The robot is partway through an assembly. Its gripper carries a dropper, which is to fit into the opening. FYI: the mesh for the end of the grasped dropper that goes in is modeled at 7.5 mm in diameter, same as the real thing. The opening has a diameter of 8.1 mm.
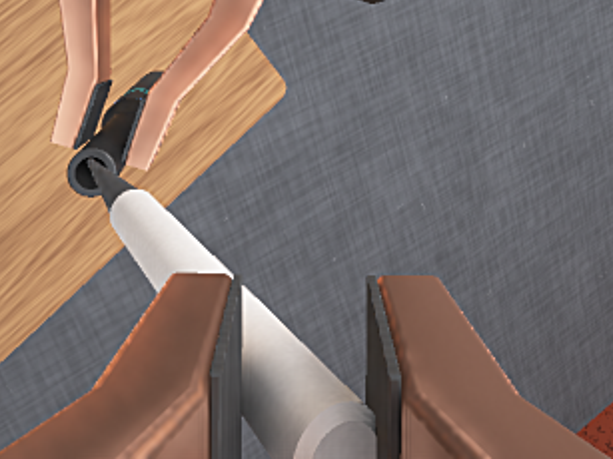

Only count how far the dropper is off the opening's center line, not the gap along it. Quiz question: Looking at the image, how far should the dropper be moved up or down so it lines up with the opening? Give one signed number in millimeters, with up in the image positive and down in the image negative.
-3.2 mm
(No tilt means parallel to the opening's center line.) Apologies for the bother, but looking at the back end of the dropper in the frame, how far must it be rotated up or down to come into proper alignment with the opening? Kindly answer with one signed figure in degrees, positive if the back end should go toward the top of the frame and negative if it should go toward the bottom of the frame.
-2°
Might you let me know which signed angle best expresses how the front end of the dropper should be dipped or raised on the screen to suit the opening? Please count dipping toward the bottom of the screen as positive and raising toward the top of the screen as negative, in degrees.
-2°
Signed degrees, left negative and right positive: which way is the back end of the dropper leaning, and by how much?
+21°
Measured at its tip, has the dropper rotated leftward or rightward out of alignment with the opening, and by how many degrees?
Leftward, 21°
